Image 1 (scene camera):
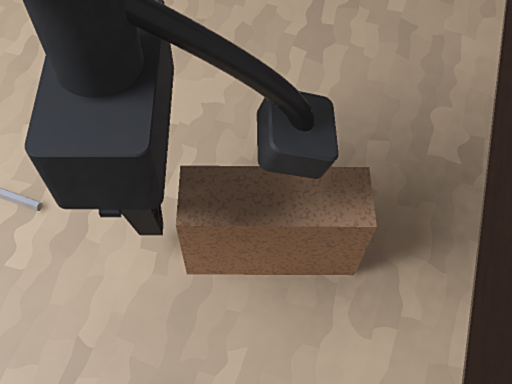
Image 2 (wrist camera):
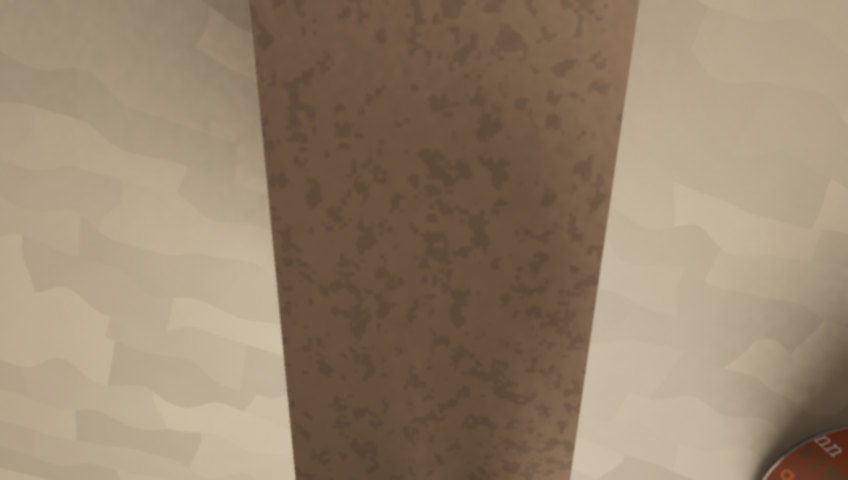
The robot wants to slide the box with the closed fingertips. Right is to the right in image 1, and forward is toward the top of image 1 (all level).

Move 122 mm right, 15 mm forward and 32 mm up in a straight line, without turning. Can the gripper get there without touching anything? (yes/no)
no
